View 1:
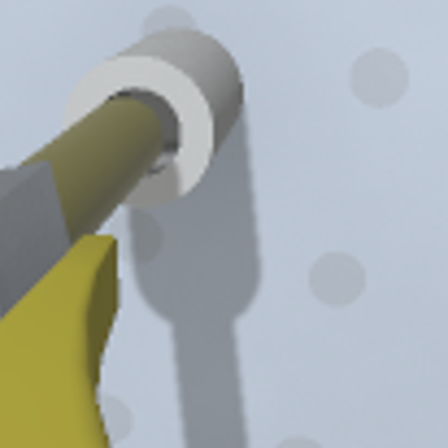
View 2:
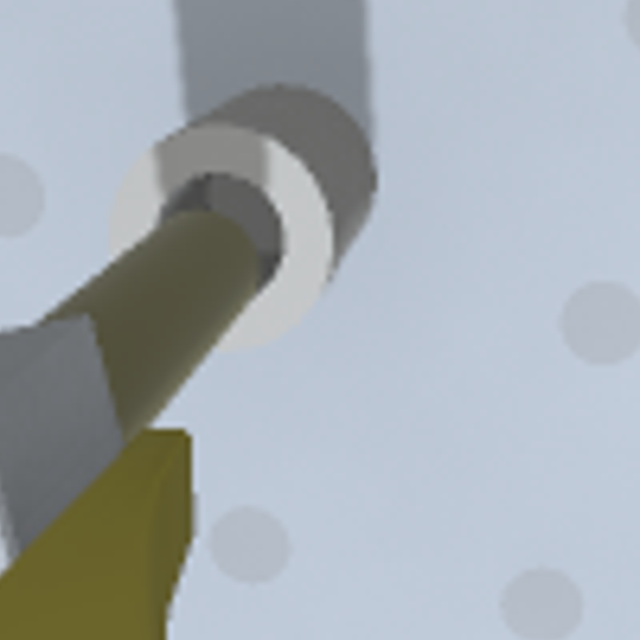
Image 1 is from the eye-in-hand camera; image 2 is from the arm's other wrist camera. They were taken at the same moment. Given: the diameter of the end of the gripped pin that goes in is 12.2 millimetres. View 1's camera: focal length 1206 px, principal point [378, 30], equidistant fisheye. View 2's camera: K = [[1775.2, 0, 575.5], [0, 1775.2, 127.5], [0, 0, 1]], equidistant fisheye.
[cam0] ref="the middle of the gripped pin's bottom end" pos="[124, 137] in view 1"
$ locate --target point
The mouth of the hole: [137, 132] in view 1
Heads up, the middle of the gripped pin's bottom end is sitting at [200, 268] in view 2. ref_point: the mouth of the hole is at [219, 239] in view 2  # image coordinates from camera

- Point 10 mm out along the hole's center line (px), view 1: [124, 145]
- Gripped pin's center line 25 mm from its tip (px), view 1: [84, 174]
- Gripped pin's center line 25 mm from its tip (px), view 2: [142, 325]
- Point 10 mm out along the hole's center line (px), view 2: [199, 257]
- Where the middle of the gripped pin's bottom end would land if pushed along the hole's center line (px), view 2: [219, 249]
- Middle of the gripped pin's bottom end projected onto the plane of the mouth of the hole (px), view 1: [136, 125]
